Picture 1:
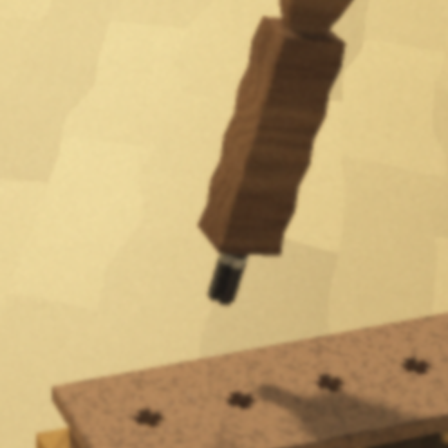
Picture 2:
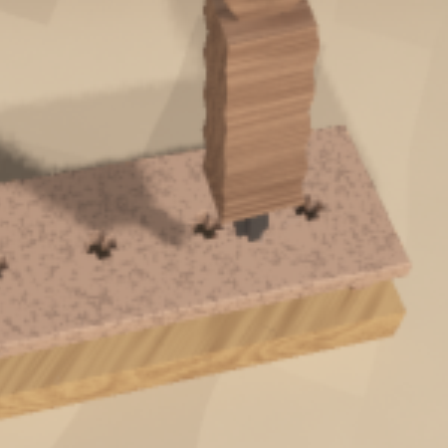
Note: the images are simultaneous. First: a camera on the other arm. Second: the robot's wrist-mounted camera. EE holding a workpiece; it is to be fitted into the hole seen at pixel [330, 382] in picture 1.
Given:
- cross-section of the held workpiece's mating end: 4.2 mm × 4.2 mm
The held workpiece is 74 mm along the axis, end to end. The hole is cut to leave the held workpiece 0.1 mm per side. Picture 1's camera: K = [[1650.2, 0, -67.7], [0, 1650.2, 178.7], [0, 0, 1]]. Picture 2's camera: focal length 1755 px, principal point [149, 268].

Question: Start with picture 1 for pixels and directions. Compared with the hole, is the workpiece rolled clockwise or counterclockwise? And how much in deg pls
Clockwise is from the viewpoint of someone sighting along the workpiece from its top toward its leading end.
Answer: Can't tell exactly from this view: somewhere between 28° clockwise and 0°. I'd look again from closer, or from another side.

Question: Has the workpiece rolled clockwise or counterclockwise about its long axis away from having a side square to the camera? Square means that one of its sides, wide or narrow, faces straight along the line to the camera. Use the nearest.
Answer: Counterclockwise

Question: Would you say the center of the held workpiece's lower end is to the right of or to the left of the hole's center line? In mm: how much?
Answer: 18.7 mm left

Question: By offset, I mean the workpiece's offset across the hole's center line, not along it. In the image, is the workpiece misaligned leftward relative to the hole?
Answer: Yes

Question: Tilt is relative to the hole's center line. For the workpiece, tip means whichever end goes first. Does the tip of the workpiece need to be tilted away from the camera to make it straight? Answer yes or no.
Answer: yes

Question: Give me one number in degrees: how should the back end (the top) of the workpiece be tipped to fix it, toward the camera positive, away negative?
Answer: +6°

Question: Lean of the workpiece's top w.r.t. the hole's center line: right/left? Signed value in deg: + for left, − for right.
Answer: -10

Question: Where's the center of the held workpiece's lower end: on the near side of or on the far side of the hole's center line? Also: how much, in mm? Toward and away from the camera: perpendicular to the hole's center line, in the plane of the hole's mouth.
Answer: 0.1 mm to the far side
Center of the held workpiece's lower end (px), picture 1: [220, 298]
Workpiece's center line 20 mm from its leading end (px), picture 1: [254, 188]
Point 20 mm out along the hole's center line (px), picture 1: [345, 277]
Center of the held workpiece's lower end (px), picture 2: [250, 228]
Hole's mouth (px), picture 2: [100, 244]
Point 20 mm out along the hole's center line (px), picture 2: [122, 157]
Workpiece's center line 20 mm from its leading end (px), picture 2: [255, 143]
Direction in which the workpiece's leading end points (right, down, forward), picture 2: [0.02, 0.50, 0.86]
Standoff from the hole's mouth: 13.0 mm
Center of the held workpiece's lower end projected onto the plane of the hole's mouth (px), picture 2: [230, 282]
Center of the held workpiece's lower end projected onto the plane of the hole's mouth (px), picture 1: [213, 365]

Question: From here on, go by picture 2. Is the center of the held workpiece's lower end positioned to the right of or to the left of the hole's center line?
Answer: Right

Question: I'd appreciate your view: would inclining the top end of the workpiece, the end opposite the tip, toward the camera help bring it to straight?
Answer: No

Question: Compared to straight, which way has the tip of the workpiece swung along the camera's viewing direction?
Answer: Away from the camera

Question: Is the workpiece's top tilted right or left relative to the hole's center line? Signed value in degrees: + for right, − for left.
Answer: -10

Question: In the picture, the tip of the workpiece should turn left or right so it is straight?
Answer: left
